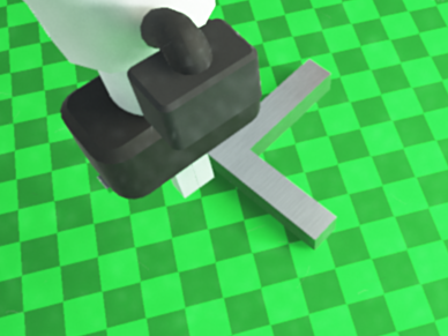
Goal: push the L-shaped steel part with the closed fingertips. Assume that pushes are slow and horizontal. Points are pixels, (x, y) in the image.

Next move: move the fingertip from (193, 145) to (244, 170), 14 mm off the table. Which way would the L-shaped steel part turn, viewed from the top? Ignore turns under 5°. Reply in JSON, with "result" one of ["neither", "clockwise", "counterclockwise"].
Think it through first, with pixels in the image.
In the image, it goes mostly right.
The center of mass is at (275, 150).
The push's line passes below the center of mass.
Pushing right, below the center of mass, turns it counterclockwise.
Answer: {"result": "counterclockwise"}
